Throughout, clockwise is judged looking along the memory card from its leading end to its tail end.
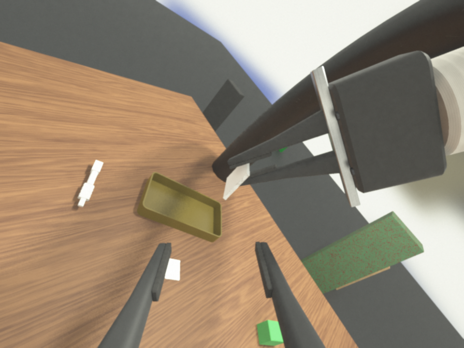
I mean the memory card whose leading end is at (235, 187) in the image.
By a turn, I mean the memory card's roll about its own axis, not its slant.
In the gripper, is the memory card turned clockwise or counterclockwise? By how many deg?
27 deg counterclockwise

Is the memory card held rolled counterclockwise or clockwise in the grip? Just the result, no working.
counterclockwise
